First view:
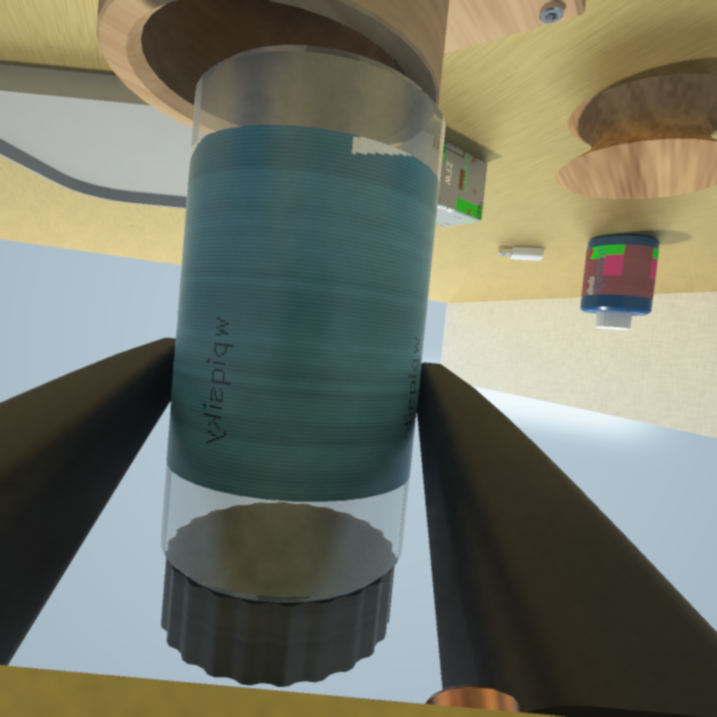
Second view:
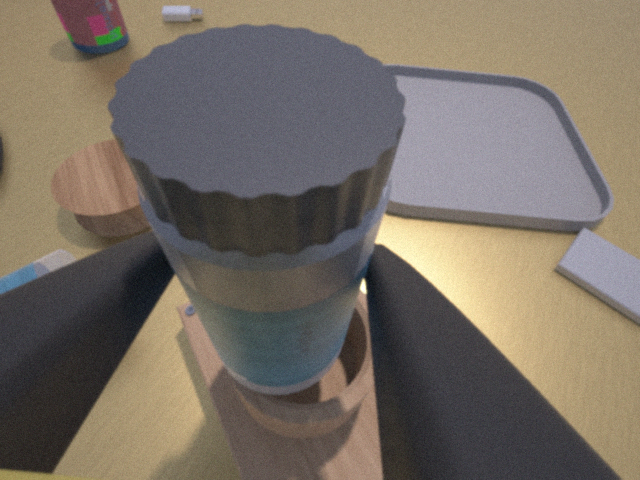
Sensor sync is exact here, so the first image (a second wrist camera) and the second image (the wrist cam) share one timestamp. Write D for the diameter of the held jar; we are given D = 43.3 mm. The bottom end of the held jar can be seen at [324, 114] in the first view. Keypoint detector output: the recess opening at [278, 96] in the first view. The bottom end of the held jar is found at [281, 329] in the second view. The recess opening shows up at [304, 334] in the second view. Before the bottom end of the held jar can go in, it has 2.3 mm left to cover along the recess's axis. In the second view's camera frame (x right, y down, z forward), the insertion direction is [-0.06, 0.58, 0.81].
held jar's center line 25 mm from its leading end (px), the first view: [311, 254]
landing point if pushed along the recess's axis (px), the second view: [281, 332]
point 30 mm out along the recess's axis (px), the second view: [307, 295]
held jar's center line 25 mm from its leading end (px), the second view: [278, 297]
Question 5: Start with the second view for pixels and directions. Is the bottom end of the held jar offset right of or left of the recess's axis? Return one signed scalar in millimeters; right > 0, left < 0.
-8.3
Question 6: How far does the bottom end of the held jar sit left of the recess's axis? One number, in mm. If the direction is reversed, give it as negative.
8.3
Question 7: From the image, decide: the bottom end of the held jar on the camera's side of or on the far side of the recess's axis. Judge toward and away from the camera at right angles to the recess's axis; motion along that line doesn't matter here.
far side
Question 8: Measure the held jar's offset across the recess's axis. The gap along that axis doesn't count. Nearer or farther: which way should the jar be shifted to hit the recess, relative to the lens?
Nearer
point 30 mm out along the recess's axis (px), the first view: [263, 265]
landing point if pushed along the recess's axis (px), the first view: [325, 100]
